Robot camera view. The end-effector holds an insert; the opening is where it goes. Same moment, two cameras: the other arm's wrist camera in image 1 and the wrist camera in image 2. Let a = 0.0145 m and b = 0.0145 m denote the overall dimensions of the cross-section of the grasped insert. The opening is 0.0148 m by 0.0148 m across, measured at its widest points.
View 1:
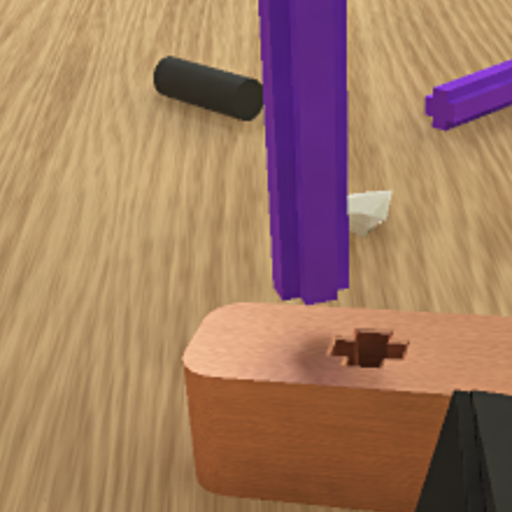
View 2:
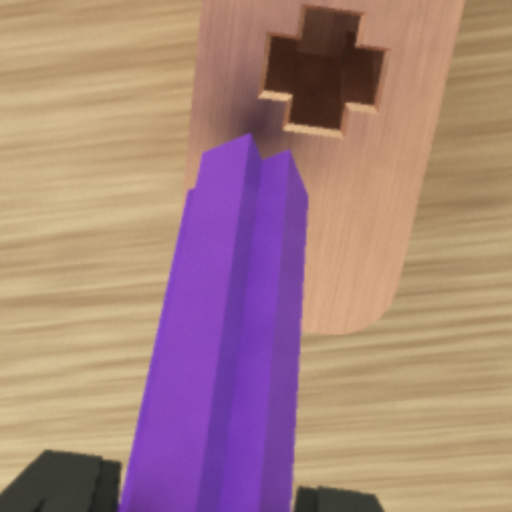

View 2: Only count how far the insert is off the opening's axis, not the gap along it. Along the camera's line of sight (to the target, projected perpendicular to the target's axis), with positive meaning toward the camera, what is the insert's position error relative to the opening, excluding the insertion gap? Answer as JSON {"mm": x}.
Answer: {"mm": -12.9}
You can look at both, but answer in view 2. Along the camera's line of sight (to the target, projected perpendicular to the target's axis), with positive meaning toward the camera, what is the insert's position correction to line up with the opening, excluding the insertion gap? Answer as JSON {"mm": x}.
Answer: {"mm": 12.9}
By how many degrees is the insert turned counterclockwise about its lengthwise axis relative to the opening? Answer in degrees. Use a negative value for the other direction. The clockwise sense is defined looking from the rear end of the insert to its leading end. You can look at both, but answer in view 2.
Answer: 30.3
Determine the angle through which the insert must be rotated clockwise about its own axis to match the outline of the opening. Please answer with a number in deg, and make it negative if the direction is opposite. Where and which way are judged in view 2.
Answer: 30.3
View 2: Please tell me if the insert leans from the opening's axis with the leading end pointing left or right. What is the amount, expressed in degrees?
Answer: 0.0 degrees
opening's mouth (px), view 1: (368, 347)
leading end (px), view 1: (310, 287)
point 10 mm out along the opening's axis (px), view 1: (368, 303)
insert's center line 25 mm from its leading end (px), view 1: (307, 172)
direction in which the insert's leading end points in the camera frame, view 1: [0.08, 0.80, 0.59]
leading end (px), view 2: (248, 193)
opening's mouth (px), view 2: (323, 73)
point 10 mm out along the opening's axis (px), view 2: (322, 102)
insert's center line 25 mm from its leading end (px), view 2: (235, 284)
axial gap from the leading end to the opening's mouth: 9.0 mm
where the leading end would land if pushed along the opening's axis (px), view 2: (251, 164)
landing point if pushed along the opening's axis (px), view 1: (312, 325)
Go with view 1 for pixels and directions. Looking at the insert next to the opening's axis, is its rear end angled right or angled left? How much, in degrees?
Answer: 0.3 degrees right
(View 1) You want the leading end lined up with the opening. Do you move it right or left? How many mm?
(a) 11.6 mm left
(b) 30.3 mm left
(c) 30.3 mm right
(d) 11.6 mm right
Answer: d
